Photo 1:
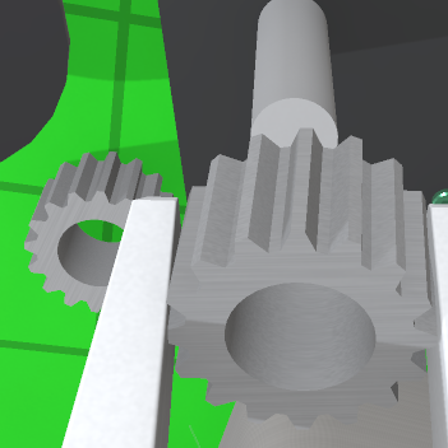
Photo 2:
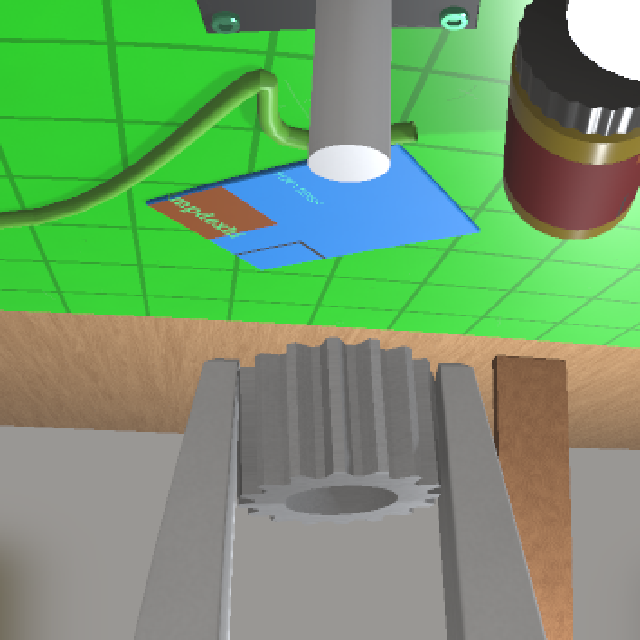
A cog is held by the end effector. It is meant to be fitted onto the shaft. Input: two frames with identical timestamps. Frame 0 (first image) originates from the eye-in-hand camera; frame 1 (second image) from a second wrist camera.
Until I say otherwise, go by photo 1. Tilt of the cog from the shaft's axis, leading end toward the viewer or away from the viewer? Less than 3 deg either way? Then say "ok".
Toward
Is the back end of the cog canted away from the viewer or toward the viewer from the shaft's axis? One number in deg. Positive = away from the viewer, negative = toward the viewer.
9
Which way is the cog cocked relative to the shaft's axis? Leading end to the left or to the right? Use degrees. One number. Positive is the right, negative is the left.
4
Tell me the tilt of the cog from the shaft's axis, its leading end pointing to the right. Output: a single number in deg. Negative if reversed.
4
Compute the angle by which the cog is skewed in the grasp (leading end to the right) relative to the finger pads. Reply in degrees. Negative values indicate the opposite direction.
3
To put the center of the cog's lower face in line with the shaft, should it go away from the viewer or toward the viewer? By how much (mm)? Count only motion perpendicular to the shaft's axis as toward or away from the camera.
3.7 mm away
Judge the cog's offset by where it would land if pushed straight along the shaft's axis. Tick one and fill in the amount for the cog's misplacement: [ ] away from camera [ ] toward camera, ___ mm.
Toward camera, 3.7 mm
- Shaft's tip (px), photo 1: (294, 138)
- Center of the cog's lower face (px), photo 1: (308, 230)
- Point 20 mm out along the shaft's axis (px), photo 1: (295, 196)
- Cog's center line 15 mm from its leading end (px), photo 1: (302, 308)
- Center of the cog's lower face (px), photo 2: (334, 379)
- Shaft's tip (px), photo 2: (348, 164)
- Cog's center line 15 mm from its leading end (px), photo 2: (339, 469)
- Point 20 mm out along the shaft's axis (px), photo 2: (346, 274)
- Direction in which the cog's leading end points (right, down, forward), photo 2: [-0.08, -0.94, 0.34]
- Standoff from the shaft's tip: 36.7 mm
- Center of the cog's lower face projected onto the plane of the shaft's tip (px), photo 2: (339, 173)
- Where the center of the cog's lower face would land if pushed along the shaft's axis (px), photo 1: (304, 117)
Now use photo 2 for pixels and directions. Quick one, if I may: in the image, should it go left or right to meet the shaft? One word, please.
right
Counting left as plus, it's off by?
1.5 mm
